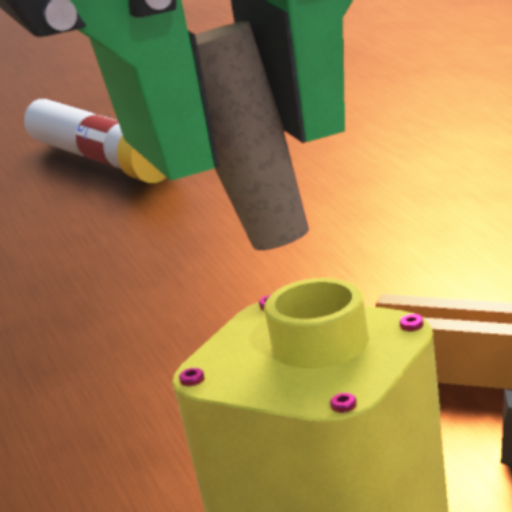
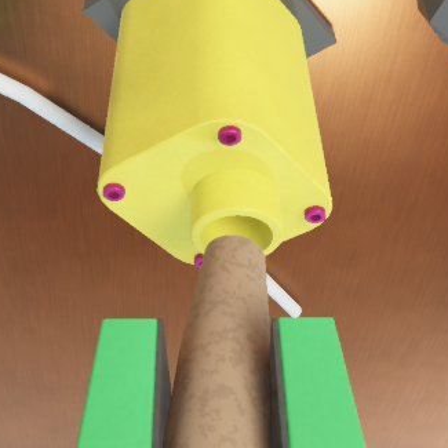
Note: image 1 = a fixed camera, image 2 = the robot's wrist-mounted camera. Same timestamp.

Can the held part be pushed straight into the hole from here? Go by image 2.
No. Swing the held part's rear end 6° right and 11° away from the camera, pivoting on its tip. Move the held part 0.6 mm right and 8.8 mm away from the camera. Then slide it straight in.
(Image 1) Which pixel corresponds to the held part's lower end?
(281, 237)
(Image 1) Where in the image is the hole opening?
(313, 299)
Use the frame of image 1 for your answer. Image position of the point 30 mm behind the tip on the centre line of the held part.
(222, 78)
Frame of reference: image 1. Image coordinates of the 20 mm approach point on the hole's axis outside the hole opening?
(297, 199)
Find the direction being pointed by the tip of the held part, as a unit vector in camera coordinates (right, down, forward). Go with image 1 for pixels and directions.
[0.26, 0.83, 0.49]
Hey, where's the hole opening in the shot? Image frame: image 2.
(236, 237)
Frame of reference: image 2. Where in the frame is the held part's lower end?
(234, 257)
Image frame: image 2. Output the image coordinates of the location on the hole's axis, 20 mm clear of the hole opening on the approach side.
(241, 340)
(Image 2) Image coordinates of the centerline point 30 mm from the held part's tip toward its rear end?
(218, 427)
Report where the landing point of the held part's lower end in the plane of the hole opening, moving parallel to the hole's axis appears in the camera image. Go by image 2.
(232, 210)
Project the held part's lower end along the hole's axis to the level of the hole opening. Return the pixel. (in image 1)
(289, 284)
